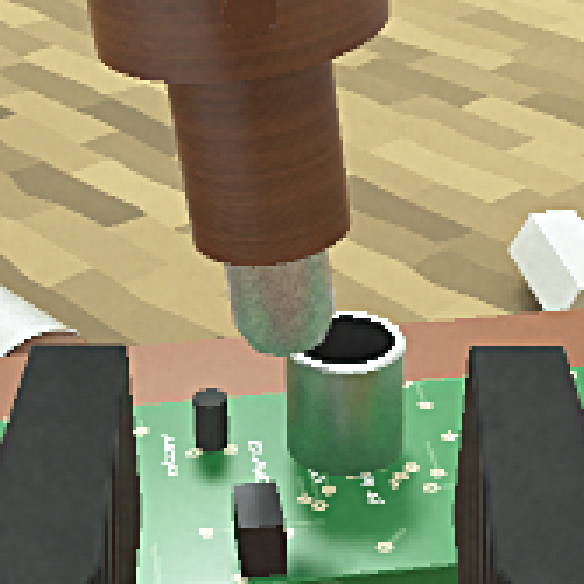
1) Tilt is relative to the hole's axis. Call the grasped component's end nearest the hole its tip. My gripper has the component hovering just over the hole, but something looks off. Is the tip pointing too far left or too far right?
Too far right.
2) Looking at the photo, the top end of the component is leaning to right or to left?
left
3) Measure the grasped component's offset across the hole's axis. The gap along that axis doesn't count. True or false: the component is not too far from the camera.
True
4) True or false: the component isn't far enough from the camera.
True
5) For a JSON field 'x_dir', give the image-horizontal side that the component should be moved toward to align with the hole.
right
